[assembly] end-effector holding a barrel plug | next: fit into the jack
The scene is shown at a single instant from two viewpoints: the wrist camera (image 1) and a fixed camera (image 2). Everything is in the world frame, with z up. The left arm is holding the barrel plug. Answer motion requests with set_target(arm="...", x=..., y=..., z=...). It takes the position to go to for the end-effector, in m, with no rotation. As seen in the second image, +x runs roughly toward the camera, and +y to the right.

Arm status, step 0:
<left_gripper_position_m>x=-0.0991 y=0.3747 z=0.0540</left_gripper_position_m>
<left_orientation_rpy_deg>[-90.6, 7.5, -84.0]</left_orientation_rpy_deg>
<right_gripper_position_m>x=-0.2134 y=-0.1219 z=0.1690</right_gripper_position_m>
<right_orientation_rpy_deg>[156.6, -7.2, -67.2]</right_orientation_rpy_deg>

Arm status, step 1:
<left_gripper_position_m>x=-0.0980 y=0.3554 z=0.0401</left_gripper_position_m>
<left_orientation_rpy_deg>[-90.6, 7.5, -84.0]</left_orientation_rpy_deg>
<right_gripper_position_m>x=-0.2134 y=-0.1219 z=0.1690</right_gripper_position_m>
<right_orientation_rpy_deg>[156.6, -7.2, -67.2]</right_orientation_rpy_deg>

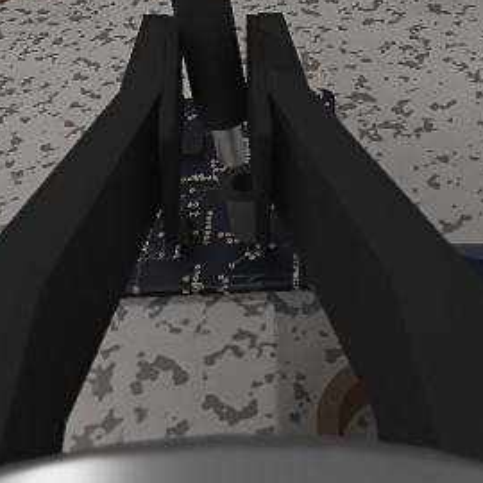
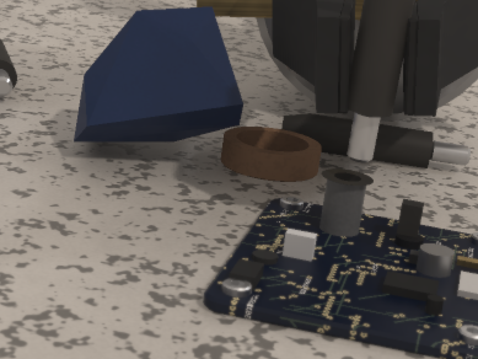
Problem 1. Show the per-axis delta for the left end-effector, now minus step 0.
x=0.0011 y=-0.0193 z=-0.0139
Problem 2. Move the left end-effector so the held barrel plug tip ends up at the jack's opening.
set_target(arm="left", x=-0.0988, y=0.3535, z=0.0356)
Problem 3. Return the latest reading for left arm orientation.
[-90.6, 7.5, -84.0]
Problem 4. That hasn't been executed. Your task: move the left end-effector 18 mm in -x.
set_target(arm="left", x=-0.1160, y=0.3554, z=0.0401)
